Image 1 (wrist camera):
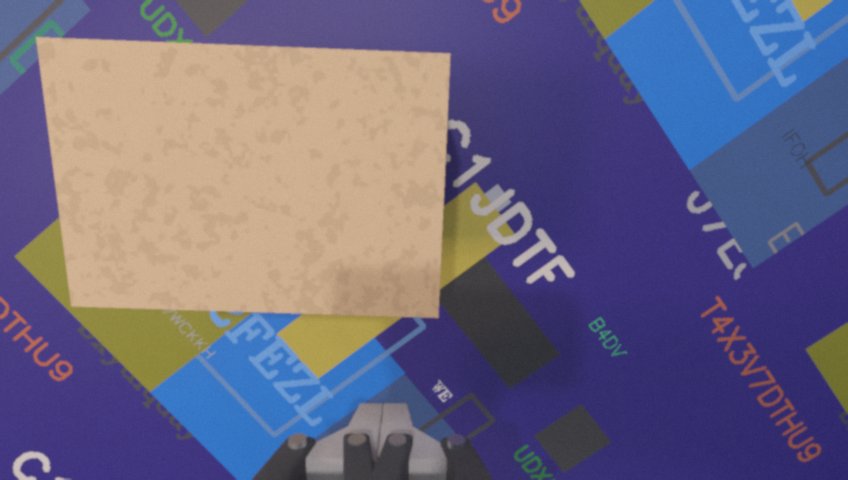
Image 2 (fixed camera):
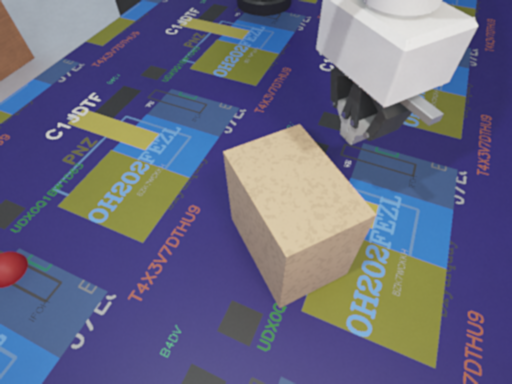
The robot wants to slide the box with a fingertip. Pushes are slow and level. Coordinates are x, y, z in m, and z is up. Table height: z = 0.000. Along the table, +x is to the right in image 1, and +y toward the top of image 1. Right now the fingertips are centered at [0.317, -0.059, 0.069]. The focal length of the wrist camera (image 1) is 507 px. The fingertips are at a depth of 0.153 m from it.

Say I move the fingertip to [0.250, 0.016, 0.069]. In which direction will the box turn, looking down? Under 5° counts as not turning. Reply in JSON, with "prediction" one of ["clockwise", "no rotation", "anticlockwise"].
{"prediction": "clockwise"}

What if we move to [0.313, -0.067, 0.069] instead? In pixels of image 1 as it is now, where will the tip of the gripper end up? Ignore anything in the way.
[373, 462]

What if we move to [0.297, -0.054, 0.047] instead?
[330, 387]

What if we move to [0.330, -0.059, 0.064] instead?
[426, 428]
